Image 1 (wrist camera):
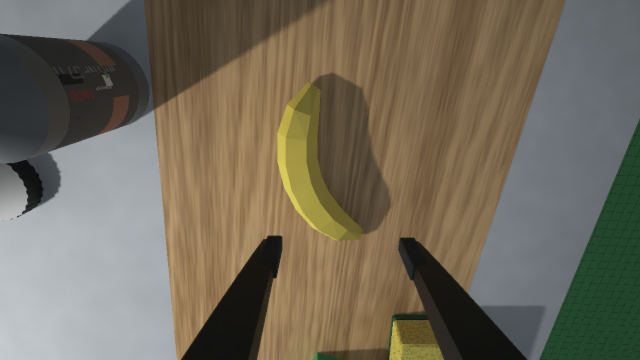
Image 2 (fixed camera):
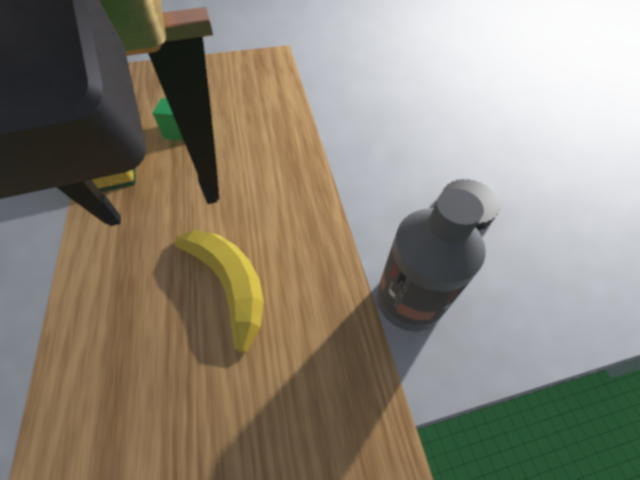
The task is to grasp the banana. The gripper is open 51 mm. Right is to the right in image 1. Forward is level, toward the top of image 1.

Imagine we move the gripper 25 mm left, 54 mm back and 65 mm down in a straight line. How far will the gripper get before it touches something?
All the way
